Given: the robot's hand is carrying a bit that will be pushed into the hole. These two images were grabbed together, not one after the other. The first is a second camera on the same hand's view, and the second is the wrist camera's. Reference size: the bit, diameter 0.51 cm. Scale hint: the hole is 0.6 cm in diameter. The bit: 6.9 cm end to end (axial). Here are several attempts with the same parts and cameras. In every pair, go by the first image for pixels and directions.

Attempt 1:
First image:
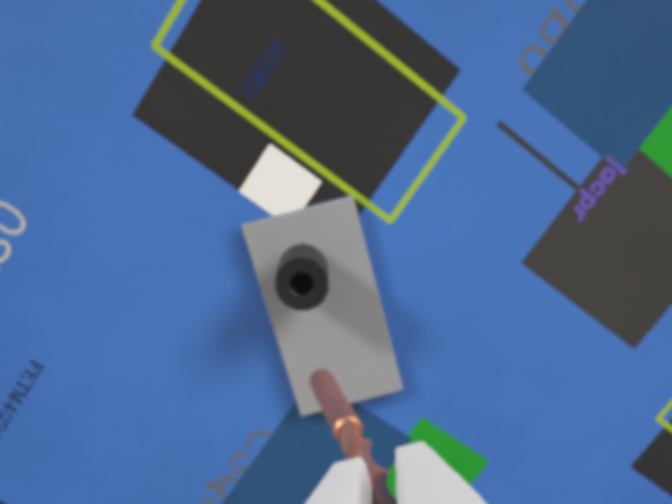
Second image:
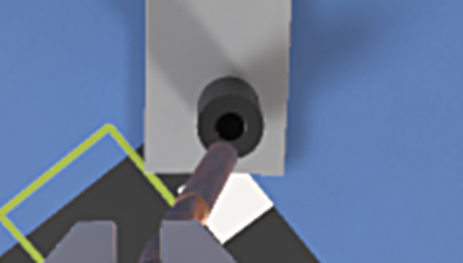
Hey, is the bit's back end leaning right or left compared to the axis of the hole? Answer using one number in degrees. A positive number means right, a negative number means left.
8.7
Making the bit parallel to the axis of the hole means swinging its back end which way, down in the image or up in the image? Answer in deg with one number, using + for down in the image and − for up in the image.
1.7
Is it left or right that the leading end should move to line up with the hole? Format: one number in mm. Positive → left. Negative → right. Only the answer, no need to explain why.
4.4
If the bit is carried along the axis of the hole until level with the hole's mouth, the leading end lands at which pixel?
(320, 311)

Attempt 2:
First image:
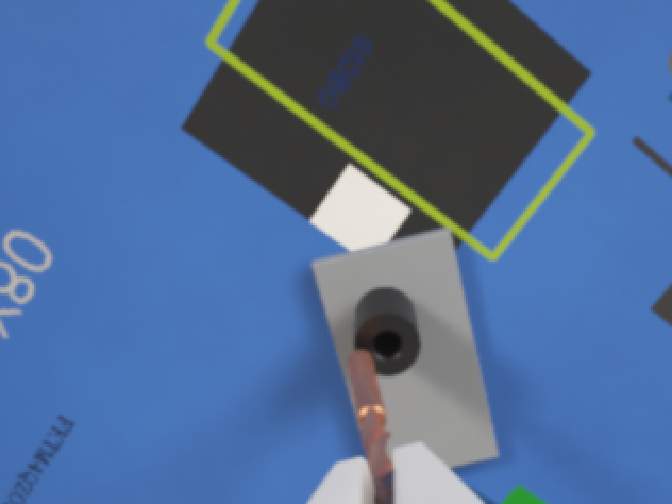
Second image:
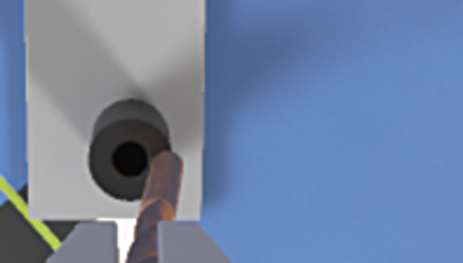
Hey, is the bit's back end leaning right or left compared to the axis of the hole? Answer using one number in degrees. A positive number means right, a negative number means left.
4.3
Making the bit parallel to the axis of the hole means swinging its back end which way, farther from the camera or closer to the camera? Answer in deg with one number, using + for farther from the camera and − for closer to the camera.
1.3
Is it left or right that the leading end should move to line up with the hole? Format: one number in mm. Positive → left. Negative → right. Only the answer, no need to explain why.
-5.8
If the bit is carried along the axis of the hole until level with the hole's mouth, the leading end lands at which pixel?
(359, 352)

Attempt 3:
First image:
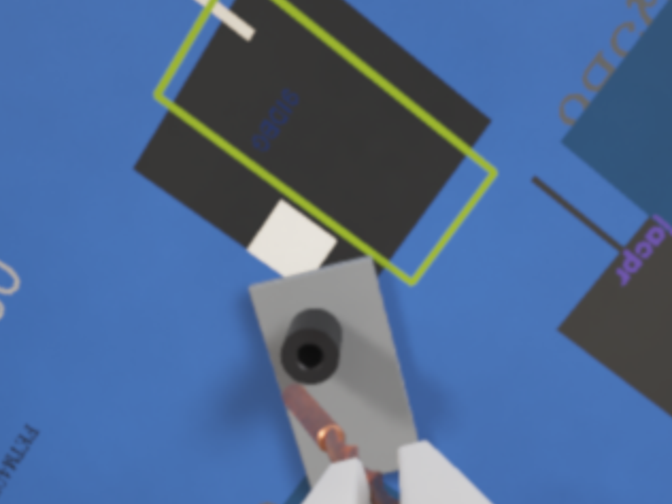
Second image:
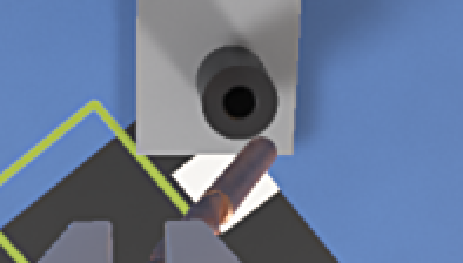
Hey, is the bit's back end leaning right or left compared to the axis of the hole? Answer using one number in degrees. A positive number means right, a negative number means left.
15.7
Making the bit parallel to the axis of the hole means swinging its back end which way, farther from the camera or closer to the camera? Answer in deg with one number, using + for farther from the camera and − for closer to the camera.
8.8
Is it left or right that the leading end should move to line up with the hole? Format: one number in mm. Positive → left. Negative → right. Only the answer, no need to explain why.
-1.3
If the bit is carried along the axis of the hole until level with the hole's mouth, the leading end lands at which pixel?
(304, 354)
